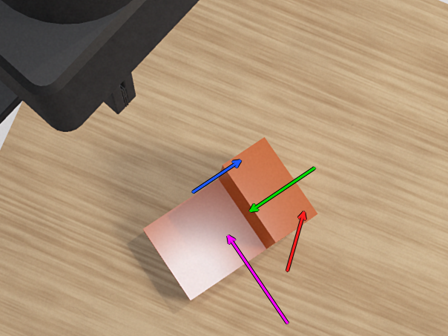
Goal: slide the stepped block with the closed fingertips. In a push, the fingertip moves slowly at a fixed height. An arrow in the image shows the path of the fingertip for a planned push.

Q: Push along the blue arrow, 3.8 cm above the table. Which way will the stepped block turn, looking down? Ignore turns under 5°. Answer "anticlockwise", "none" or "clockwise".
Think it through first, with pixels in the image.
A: The push goes from (193, 191) to (239, 161).
In the image, it goes mostly right.
The center of mass is at (243, 212).
The push's line passes above the center of mass.
Pushing right, above the center of mass, turns it clockwise.
Answer: clockwise
